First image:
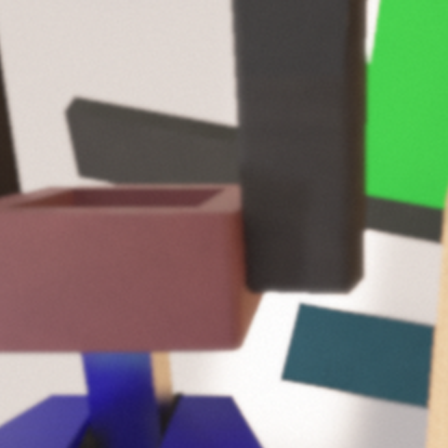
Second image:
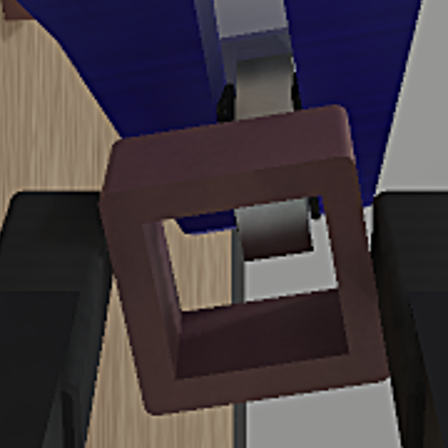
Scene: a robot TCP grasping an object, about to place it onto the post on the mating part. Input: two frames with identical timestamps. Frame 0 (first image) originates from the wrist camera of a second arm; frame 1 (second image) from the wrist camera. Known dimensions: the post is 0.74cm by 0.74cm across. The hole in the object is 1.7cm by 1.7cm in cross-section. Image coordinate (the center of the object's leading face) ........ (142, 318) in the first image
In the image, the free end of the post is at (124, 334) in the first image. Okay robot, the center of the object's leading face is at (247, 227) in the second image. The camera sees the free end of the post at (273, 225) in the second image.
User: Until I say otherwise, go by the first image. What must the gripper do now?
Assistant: It's lined up and straight, so push it straight on.
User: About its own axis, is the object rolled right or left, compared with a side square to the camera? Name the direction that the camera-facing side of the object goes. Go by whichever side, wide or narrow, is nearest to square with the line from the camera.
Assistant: left
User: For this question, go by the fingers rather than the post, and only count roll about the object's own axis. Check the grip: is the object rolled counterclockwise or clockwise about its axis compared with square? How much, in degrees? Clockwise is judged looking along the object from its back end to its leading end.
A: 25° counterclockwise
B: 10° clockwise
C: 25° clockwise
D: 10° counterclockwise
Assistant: D
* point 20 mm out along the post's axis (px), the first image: (99, 134)
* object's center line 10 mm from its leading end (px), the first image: (130, 219)
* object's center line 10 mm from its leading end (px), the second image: (247, 277)
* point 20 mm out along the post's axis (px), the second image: (276, 331)
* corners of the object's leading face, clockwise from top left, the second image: (109, 139), (344, 101), (380, 311), (154, 346)
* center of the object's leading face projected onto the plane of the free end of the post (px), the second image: (247, 217)
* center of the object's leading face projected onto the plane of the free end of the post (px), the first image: (144, 338)
